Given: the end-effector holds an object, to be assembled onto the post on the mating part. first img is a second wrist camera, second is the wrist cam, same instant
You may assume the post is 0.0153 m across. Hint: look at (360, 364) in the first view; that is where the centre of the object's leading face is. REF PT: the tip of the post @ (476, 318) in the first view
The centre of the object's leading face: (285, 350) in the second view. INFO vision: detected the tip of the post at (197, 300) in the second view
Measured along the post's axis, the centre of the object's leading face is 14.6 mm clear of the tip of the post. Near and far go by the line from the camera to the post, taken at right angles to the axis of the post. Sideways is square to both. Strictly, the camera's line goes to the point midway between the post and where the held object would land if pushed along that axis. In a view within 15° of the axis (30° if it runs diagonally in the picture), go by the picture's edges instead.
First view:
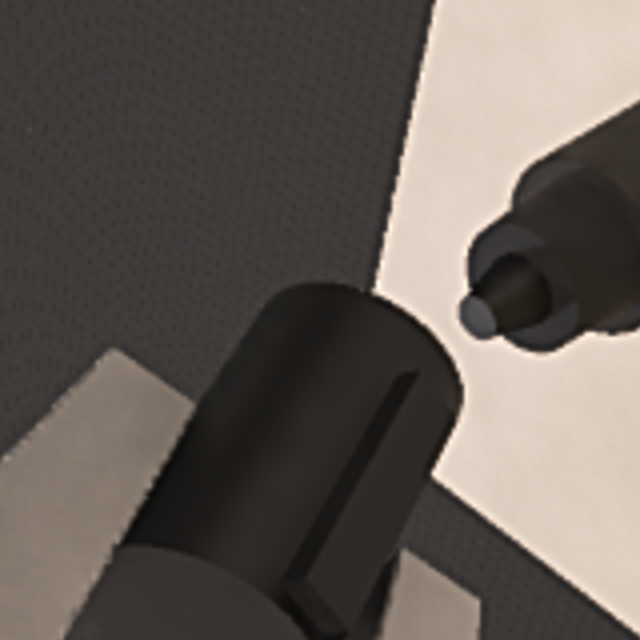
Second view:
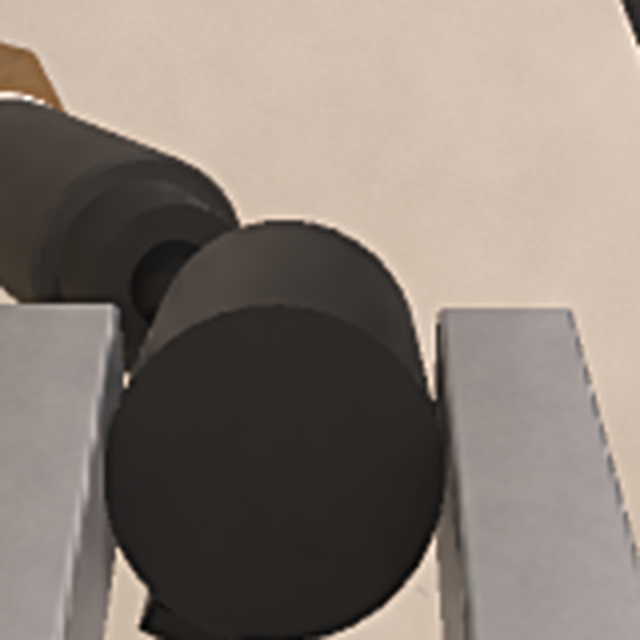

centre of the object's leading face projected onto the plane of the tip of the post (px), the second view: (223, 311)

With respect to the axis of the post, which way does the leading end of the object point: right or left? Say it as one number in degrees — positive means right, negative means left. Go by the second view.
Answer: 21

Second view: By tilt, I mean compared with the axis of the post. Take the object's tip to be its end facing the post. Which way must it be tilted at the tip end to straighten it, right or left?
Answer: left
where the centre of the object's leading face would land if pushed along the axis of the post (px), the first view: (467, 294)
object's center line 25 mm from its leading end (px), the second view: (276, 454)
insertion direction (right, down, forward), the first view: [0.57, -0.34, 0.75]
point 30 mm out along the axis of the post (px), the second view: (334, 388)
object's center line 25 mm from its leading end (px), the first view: (224, 592)
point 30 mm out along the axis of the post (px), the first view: (239, 477)

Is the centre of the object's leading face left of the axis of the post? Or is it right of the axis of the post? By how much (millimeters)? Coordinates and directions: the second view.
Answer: right, 2.2 mm

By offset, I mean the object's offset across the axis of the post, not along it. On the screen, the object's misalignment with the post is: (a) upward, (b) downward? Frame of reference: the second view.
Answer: (b) downward

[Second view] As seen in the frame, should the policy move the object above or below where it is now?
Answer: Above

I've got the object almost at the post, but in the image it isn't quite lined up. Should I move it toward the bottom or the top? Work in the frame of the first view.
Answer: bottom

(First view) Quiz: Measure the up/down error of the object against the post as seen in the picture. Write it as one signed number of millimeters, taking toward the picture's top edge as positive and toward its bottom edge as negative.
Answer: +2.3 mm
